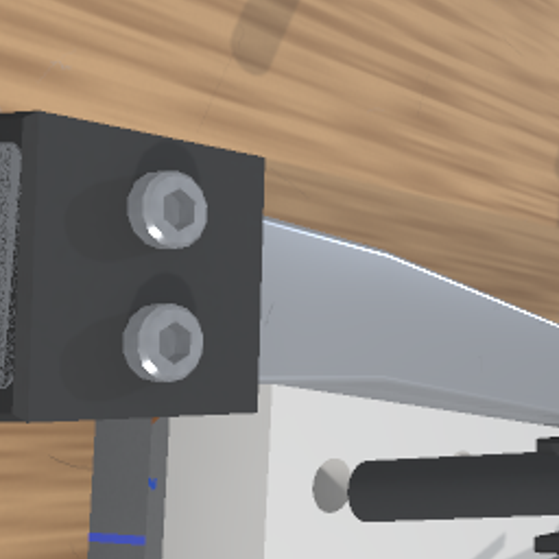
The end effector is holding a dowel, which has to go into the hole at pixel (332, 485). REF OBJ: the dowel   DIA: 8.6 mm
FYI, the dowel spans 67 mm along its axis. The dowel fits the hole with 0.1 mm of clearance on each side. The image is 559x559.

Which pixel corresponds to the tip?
x=368, y=491
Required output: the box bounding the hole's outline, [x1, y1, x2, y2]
[312, 458, 351, 513]
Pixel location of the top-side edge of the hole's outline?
x=335, y=458
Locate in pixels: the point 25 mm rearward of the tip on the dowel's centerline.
x=526, y=484
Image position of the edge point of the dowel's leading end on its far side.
x=387, y=492
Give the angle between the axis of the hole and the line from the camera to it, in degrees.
49 deg
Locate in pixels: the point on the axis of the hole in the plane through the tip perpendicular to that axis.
x=465, y=492
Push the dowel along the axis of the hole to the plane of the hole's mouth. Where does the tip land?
x=223, y=484
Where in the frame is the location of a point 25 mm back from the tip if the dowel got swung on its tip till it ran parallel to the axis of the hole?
x=522, y=499
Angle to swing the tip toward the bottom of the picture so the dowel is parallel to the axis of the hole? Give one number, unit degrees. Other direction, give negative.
-5
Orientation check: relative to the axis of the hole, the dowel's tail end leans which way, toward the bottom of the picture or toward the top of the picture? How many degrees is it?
up, 5 deg
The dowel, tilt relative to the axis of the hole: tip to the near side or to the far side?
near side
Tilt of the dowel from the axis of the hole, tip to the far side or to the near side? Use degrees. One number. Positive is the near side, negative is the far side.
2
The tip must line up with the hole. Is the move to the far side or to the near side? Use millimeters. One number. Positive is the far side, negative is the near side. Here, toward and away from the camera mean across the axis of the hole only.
22.4
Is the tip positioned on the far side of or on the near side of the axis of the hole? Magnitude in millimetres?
near side, 22.4 mm
